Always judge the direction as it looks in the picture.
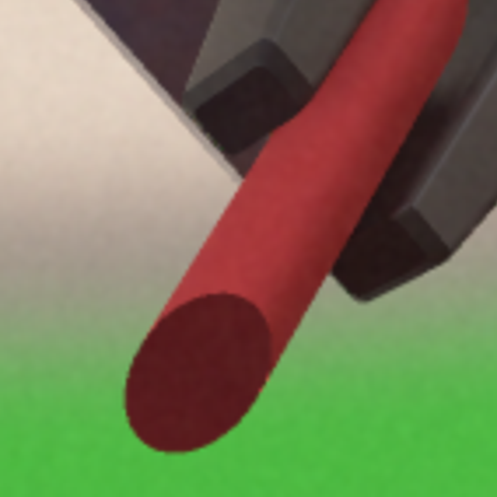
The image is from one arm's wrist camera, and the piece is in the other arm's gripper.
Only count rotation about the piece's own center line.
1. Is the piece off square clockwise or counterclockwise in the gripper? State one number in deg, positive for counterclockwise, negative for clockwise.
19

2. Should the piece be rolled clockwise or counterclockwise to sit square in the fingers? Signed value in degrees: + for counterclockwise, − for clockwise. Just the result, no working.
-19

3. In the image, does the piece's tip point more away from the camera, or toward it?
Toward
